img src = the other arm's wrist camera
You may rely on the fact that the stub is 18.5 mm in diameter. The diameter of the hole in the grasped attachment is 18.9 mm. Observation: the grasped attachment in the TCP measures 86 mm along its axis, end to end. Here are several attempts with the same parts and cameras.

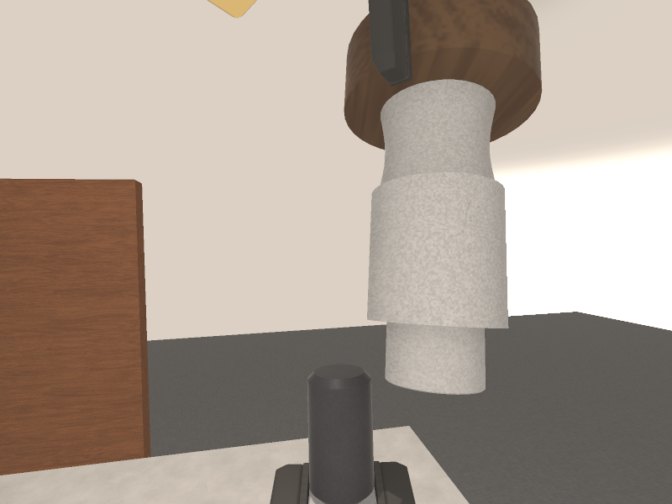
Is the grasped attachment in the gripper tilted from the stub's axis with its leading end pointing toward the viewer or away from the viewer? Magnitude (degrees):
7° toward
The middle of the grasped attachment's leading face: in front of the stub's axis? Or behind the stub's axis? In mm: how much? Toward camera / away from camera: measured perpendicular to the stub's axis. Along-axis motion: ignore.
14.2 mm in front
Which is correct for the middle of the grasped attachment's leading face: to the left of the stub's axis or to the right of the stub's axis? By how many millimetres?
24.4 mm right
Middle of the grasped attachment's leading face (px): x=433, y=382
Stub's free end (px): x=339, y=371

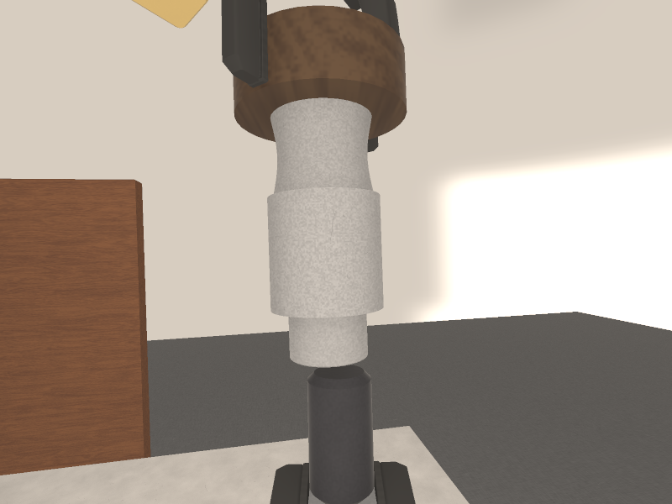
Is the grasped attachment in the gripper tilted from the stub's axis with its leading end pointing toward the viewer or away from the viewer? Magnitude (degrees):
2° away
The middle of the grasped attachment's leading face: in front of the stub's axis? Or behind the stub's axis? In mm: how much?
2.3 mm behind
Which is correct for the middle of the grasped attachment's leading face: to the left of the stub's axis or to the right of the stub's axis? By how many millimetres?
2.8 mm left
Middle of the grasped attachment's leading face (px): x=329, y=355
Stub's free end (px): x=339, y=371

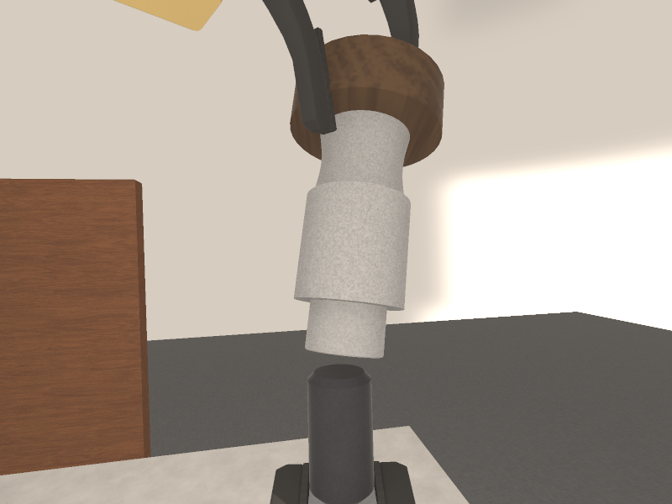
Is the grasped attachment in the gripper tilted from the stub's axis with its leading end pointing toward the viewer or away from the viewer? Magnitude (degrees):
10° toward
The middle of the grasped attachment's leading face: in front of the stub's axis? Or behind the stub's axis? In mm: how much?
1.0 mm behind
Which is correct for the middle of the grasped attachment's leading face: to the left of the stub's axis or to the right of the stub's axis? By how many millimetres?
1.5 mm right
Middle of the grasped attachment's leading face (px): x=343, y=352
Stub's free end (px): x=339, y=371

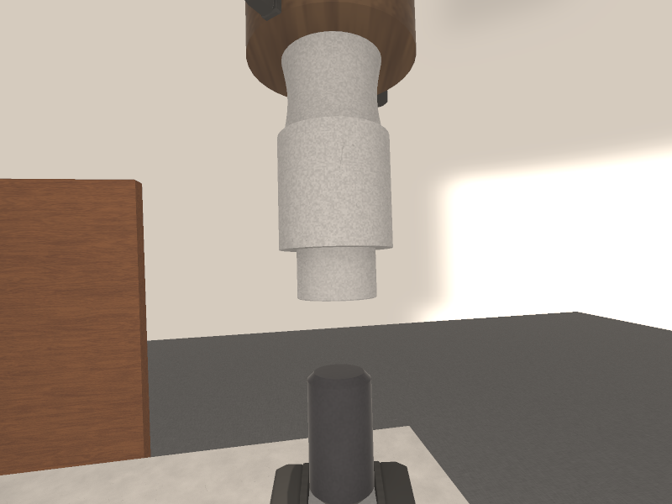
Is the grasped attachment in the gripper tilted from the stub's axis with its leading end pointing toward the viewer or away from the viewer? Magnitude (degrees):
0°
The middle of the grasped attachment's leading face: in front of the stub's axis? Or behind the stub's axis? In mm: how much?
0.0 mm
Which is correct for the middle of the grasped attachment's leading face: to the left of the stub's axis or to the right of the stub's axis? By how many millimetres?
0.0 mm
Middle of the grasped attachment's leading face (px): x=337, y=297
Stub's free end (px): x=339, y=371

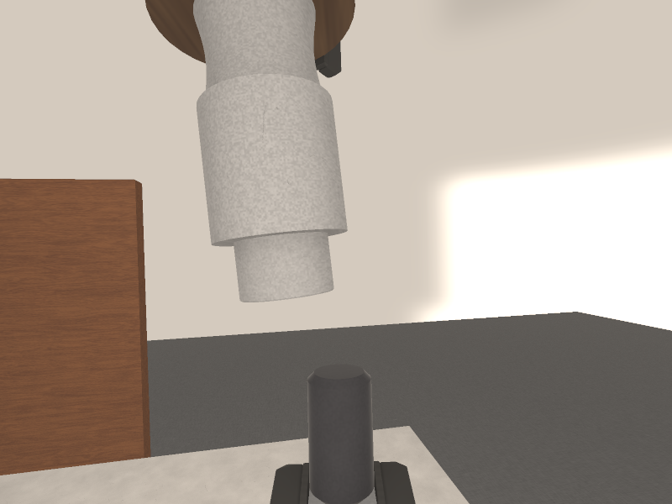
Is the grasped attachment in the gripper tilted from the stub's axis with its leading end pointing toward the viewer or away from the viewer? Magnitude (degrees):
1° away
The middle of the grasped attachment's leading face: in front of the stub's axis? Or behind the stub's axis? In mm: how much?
14.7 mm in front
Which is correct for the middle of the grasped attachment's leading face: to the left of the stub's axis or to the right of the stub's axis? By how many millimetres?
13.1 mm left
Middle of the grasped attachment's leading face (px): x=287, y=294
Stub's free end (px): x=339, y=371

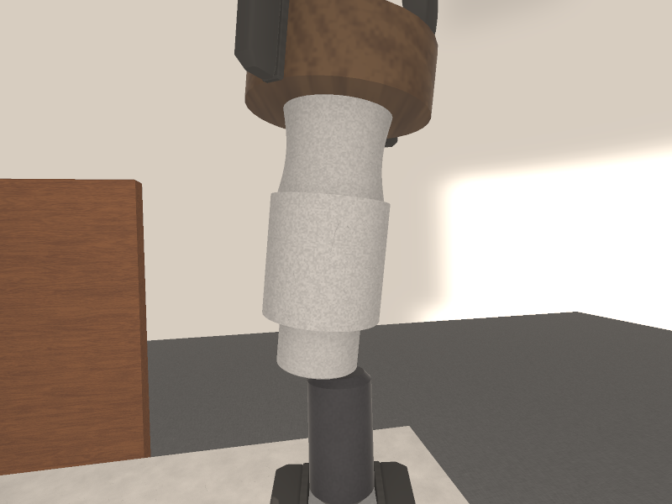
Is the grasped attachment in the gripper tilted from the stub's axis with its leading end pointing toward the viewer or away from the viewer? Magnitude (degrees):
6° away
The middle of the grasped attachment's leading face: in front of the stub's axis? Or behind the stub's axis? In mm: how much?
0.2 mm in front
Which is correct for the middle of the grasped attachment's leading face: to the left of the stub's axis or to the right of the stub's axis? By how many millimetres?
6.3 mm left
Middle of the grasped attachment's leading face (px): x=317, y=362
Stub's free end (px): x=339, y=371

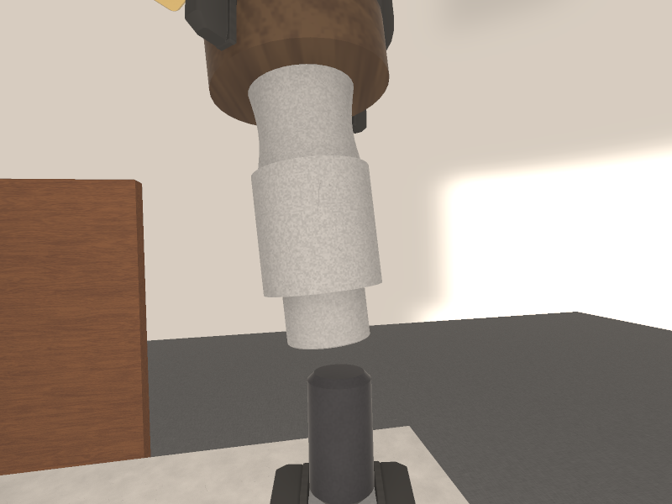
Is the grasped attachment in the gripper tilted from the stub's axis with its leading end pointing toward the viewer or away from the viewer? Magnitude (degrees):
1° away
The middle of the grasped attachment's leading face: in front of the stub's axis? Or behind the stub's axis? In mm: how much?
3.6 mm in front
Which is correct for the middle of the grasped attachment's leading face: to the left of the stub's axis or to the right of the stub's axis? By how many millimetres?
2.6 mm left
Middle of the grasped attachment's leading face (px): x=329, y=338
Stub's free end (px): x=339, y=371

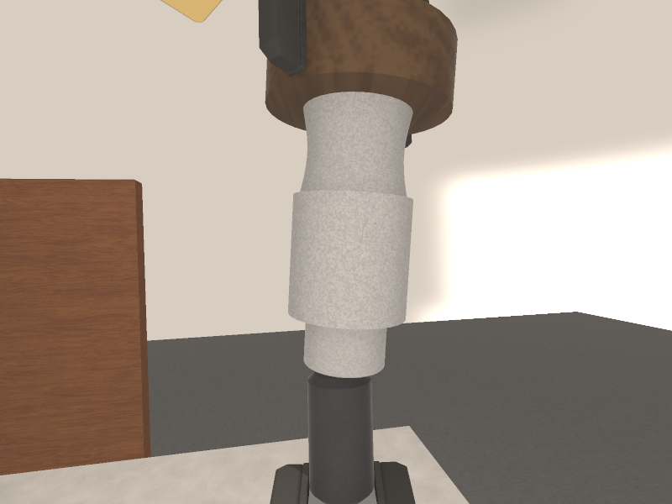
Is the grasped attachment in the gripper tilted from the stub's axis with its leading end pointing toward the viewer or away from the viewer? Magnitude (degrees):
6° away
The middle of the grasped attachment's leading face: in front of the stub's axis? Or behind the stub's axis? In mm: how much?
1.1 mm in front
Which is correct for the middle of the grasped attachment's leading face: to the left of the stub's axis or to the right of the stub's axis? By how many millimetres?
1.5 mm right
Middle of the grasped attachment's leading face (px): x=343, y=361
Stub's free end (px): x=339, y=371
